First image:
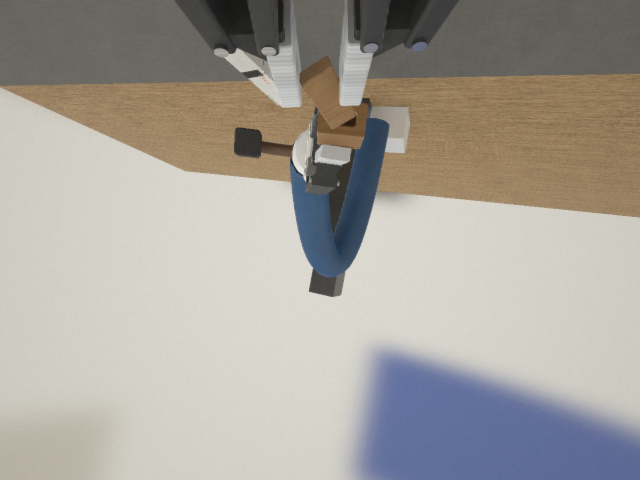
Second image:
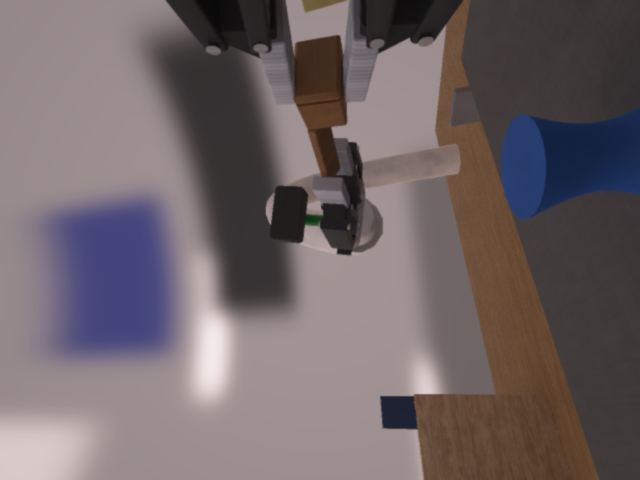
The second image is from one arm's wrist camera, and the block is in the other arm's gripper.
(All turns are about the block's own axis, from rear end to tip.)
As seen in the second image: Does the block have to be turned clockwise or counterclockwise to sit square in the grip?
Counterclockwise

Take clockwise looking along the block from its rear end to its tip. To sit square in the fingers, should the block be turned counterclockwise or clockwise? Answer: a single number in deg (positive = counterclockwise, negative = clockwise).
-21.2

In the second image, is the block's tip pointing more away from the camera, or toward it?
Toward
